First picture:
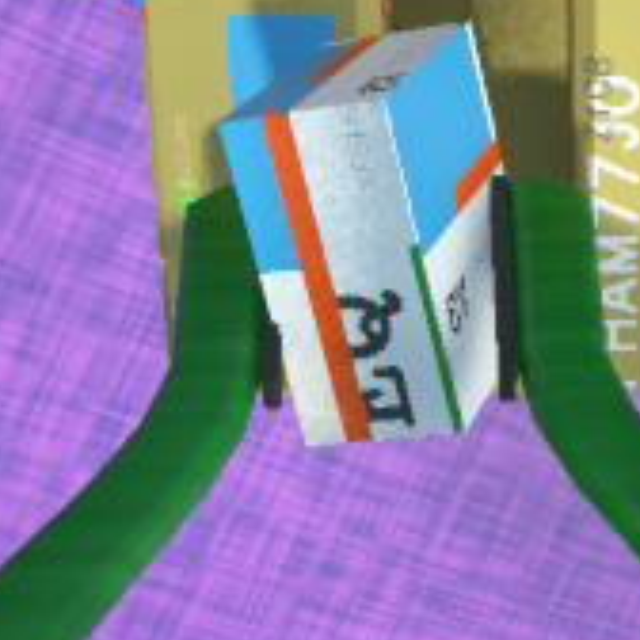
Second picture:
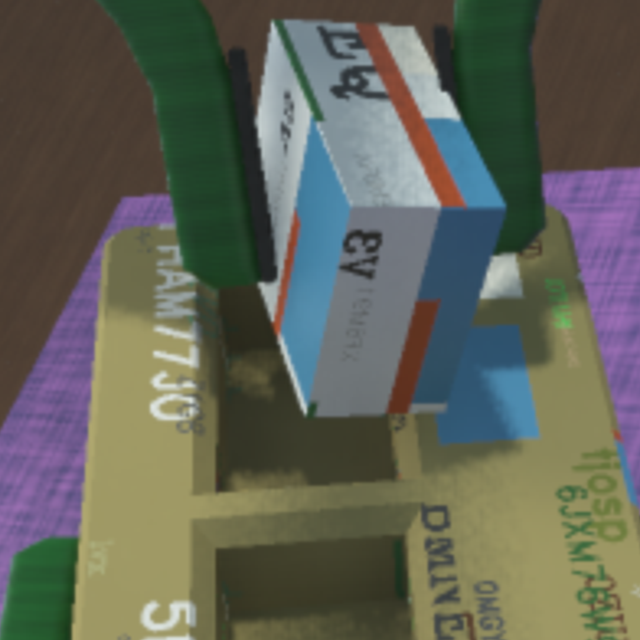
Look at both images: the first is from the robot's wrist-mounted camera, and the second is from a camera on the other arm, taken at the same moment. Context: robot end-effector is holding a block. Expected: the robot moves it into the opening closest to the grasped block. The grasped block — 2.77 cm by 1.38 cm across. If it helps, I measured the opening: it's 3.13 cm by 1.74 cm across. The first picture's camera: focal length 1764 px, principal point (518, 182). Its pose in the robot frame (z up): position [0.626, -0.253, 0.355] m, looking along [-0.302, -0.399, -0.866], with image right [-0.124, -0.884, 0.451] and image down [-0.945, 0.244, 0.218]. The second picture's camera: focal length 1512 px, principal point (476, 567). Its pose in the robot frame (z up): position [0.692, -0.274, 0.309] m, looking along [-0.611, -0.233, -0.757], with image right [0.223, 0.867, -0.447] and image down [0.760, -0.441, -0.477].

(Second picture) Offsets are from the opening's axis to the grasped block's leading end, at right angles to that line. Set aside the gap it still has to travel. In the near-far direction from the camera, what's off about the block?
It's too far from the camera.
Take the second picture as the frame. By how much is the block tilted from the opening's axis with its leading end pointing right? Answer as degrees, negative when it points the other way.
-13
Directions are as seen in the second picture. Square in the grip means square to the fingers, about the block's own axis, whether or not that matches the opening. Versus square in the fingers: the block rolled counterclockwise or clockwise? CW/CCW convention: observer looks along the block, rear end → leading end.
Counterclockwise
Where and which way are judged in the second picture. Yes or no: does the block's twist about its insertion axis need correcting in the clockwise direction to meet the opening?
Yes
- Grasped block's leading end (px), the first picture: (431, 180)
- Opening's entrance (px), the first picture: (478, 155)
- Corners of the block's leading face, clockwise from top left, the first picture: (324, 43), (470, 20), (536, 313), (396, 328)
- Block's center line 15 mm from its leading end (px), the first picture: (378, 239)
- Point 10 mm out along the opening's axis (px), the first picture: (474, 192)
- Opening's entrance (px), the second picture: (301, 360)
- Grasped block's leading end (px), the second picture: (338, 317)
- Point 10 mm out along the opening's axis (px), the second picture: (293, 280)
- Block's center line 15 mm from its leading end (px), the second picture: (366, 191)
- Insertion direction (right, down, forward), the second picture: [-0.01, 0.65, 0.76]
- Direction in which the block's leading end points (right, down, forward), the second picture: [-0.24, 0.65, 0.72]
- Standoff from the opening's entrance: 0.0044 m
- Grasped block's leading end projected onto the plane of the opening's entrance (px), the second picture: (341, 351)
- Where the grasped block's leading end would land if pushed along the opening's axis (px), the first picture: (434, 164)
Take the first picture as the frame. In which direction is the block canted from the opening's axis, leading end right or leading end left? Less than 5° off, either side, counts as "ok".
Right
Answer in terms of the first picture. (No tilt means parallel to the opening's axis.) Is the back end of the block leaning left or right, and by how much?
Left, 13°
